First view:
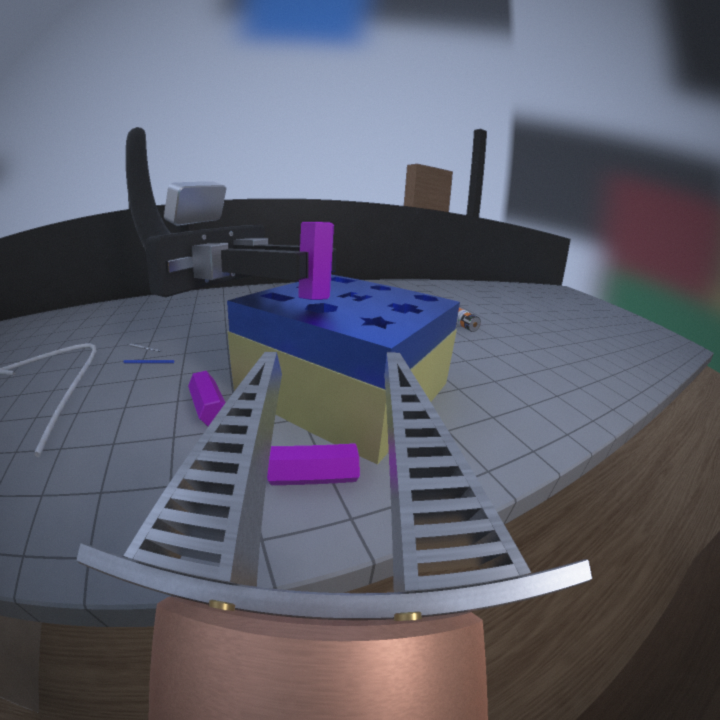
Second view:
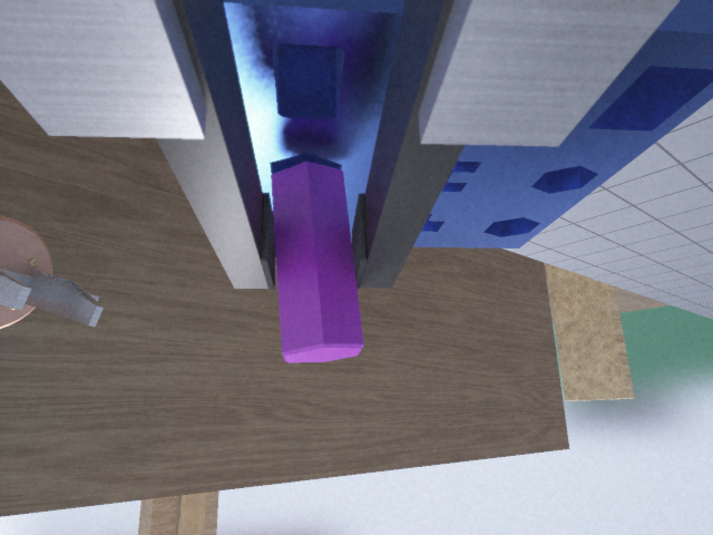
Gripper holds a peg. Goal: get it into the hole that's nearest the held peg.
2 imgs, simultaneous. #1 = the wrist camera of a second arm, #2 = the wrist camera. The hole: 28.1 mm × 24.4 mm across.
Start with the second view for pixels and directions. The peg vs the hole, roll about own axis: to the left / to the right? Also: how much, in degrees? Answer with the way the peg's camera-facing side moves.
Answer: left, 1°
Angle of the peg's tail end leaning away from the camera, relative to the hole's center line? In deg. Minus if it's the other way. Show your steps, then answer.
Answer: If it were straight, the peg would be seen about 64° from end-on
It's seen about 61° from end-on
Its tail end leans 64 - 61 = 3° nearer to the camera, so its leading end points further from the camera
Answer: -3
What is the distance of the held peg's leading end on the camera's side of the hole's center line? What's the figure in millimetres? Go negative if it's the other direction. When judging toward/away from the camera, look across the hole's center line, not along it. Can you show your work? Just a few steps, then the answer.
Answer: The second view: leading end at (307, 180), hole at (306, 173)
The first view: leading end at (314, 297), hole at (321, 307)
Let g be the gap along the axis, d the offset away from the second view's camera, and s the offset to the right in the second view
s ≈ 0.5 mm
In the second view it looks 2.5 mm out along the axis: 0.89 g + 0.45 d = 2.5
In the first view it looks -5.8 mm across the axis (right is positive): 0.8 d + 0.61 s = -5.8
Solving: g = 6.7 mm, d = -7.6 mm
Answer: 7.6
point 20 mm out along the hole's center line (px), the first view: (322, 282)
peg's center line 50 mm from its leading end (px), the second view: (320, 328)
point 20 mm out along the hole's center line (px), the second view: (305, 226)
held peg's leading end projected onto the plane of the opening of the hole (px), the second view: (307, 162)
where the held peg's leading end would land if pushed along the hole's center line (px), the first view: (314, 305)
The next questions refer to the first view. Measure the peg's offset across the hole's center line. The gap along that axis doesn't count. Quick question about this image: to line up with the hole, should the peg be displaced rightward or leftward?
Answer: It should be displaced rightward.
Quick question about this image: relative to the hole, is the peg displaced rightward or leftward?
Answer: It's displaced leftward.
